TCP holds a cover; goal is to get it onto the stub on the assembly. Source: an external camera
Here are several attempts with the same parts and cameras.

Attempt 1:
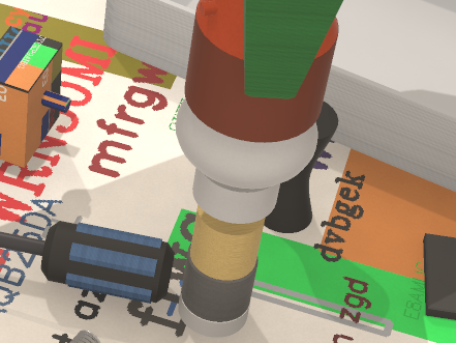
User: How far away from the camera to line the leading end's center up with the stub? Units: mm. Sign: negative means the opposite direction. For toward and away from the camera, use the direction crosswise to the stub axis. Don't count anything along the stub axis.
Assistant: 0.0

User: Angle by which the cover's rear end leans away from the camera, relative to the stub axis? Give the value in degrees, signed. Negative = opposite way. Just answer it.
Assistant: 0.0

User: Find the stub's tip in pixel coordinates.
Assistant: [231, 210]

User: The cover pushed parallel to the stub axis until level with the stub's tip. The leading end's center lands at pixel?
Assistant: [231, 210]

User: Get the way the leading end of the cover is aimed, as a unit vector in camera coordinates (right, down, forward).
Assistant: [-0.05, 0.75, 0.66]

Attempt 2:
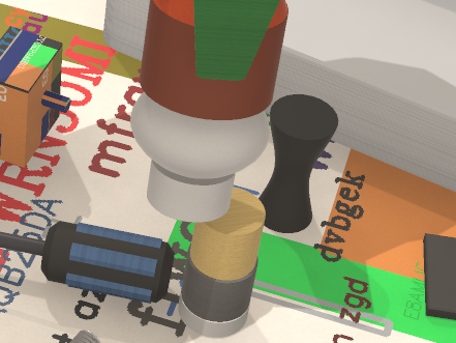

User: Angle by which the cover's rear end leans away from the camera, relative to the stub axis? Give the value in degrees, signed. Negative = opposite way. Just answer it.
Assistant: 12.1

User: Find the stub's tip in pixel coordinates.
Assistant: [231, 210]

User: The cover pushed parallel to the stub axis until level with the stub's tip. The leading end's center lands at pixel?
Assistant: [187, 205]

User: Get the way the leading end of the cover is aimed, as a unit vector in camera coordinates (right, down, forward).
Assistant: [-0.09, 0.87, 0.49]

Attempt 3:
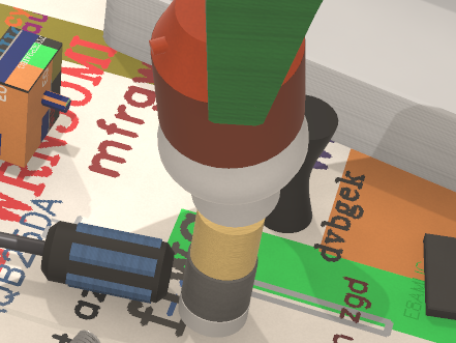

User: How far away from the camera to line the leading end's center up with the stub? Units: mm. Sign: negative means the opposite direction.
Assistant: 17.3

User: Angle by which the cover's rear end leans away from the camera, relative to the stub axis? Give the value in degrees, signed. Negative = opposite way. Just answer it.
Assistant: -13.3

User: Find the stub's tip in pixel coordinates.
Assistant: [231, 210]

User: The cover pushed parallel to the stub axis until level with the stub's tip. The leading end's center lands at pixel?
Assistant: [224, 246]

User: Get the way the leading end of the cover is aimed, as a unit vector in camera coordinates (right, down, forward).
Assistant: [0.13, 0.60, 0.79]
